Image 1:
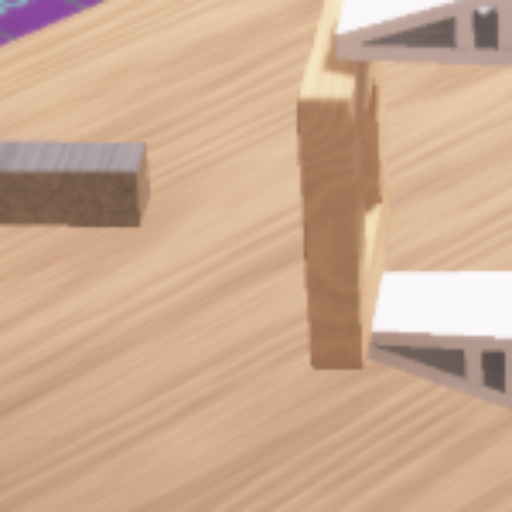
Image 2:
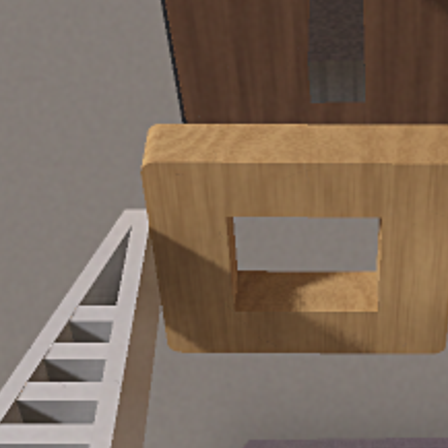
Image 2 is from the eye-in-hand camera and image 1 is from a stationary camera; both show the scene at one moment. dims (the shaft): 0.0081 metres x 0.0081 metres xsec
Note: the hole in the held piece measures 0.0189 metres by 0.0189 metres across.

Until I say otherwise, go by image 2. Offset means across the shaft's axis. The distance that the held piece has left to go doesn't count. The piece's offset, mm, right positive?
-4.0 mm

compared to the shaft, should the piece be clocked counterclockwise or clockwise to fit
counterclockwise

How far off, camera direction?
3.6 mm too far from the camera.

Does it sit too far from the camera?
Yes.

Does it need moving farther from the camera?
No.
